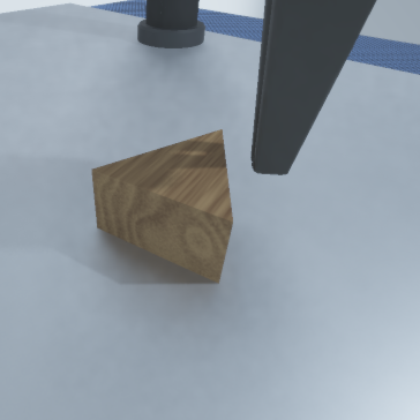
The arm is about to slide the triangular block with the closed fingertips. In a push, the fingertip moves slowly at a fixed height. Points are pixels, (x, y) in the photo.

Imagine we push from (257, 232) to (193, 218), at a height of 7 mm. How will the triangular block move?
It slides along with almost no turn.
